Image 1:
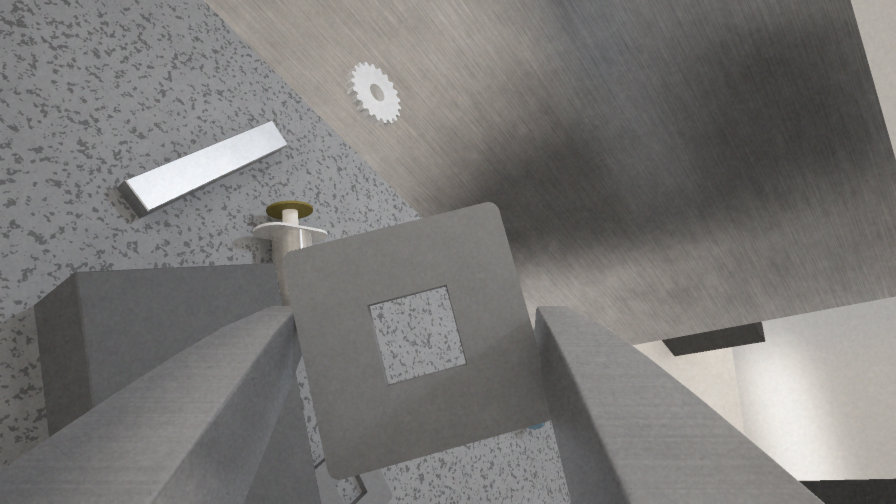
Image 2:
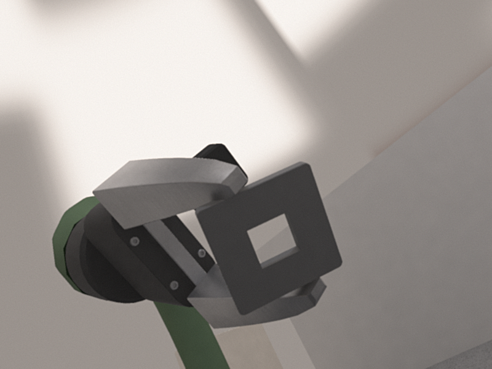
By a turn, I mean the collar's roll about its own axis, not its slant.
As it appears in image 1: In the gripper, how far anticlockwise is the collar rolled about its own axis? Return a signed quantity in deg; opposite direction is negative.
15

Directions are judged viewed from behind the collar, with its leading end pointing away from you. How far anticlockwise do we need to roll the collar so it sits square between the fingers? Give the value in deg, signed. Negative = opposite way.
-15

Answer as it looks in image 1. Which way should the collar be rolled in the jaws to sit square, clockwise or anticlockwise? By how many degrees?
15° clockwise

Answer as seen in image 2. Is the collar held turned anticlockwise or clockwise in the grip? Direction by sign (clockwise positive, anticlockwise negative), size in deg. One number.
15
